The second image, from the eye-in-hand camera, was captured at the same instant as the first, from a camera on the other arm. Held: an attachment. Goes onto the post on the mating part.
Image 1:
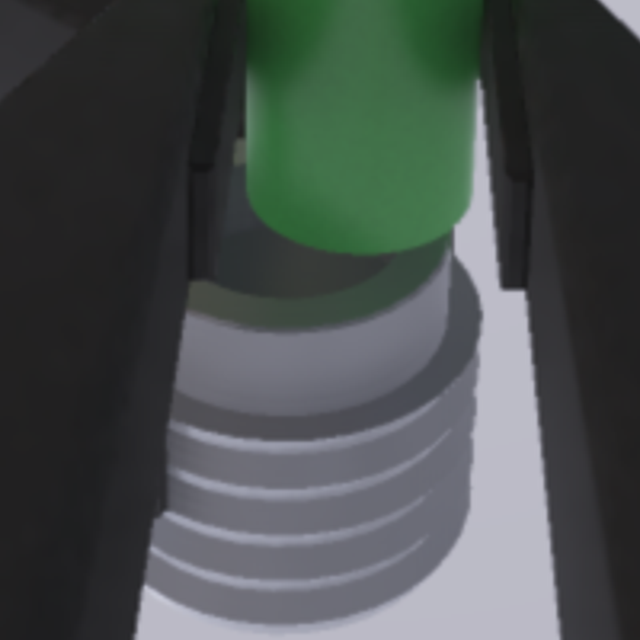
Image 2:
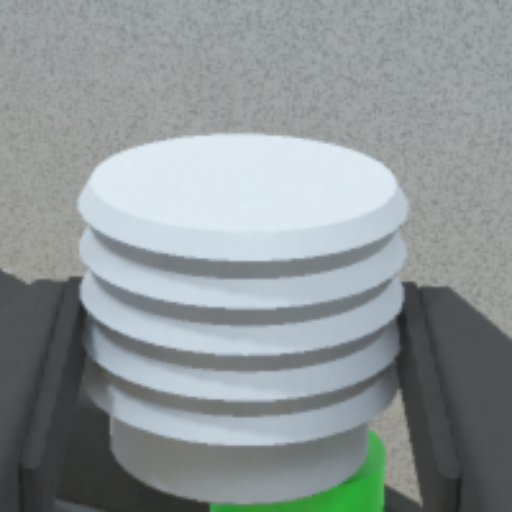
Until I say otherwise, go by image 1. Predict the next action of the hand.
Move the attachment 5.9 mm to the right and 3.1 mm away from the viewer. Then guide it straight on.
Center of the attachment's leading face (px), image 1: (286, 225)
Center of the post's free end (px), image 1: (360, 186)
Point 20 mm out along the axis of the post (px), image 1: (355, 382)
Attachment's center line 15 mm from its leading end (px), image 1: (283, 373)
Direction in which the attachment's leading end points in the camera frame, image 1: [0.03, -0.90, -0.43]
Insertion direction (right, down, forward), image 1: [0.02, -0.91, -0.42]
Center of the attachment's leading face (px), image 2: (239, 442)
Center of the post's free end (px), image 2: (297, 447)
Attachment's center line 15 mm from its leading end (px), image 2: (241, 309)
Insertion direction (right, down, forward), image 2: [0.00, 0.95, 0.32]
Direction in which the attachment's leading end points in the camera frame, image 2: [0.00, 0.94, 0.33]
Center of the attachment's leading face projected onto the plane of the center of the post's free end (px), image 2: (238, 457)
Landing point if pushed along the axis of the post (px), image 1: (286, 207)
